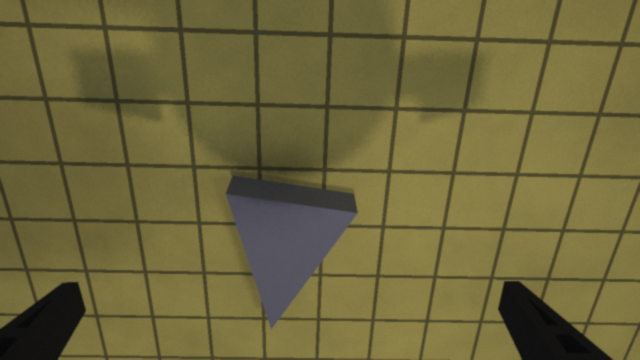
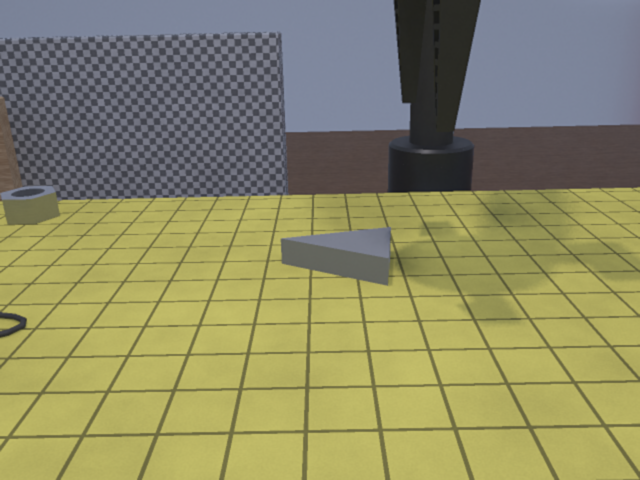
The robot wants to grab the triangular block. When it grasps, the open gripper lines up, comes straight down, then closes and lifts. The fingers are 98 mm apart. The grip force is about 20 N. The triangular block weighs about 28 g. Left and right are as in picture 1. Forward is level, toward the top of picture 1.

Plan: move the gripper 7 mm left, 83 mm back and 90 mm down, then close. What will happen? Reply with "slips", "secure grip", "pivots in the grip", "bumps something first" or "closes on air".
secure grip

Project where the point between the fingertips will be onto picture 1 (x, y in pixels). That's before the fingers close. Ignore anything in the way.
(290, 307)

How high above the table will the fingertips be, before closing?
4 mm
